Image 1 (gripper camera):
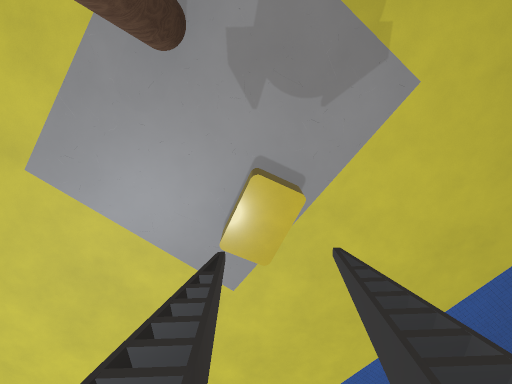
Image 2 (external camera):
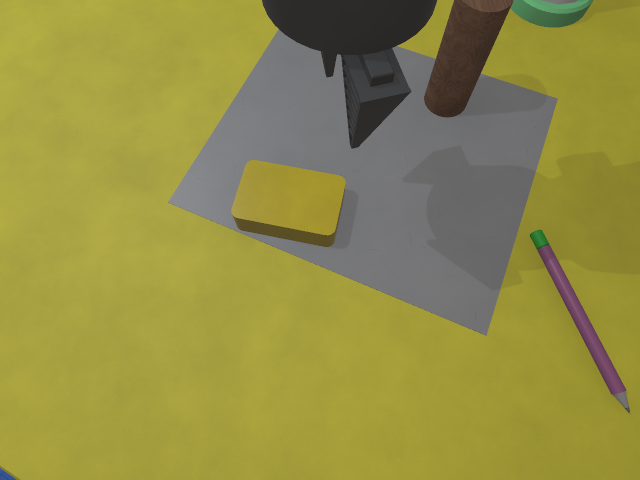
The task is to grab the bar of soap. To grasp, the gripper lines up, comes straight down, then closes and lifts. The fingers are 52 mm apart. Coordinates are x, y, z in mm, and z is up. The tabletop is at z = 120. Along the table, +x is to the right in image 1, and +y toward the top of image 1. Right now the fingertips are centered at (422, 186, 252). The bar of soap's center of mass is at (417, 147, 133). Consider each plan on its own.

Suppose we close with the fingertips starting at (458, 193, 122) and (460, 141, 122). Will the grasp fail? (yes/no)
yes

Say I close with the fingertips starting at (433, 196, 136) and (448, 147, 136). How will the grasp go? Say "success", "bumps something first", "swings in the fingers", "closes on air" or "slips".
bumps something first
